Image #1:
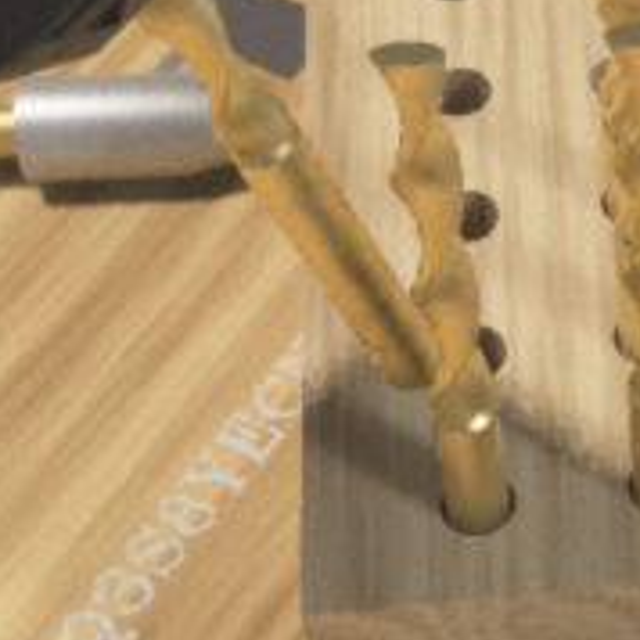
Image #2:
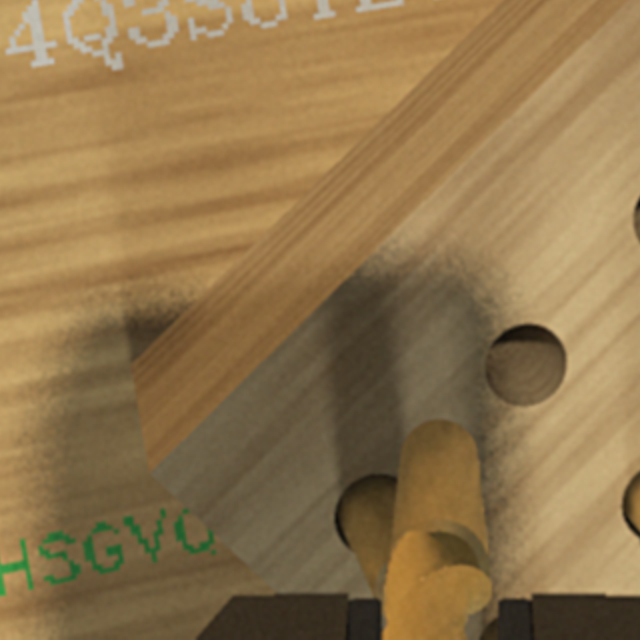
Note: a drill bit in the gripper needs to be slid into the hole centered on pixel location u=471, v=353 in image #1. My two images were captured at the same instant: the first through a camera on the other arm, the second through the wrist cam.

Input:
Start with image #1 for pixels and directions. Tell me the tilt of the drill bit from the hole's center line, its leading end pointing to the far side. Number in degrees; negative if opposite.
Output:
2

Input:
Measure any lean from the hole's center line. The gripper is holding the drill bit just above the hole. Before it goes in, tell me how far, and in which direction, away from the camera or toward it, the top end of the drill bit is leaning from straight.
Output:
2 degrees, toward the camera

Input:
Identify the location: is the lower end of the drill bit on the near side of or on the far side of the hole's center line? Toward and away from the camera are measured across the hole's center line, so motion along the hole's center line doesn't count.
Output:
near side

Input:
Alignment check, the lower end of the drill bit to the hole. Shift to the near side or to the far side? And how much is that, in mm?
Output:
far side, 7.9 mm

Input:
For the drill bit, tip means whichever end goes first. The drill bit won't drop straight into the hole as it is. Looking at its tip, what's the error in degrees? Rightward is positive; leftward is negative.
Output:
+14°

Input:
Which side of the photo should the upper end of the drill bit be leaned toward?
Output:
The right.
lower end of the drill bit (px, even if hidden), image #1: x=417, y=366
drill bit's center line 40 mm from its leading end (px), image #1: x=211, y=62
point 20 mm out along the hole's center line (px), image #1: x=448, y=201
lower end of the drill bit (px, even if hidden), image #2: x=439, y=456
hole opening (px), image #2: x=526, y=365
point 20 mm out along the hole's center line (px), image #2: x=607, y=450
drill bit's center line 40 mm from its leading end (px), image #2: x=438, y=617
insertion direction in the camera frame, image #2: [-0.21, -0.10, 0.97]
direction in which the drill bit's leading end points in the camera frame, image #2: [0.00, 0.04, 1.00]
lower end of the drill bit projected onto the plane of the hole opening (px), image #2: x=410, y=413
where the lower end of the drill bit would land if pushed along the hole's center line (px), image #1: x=430, y=437
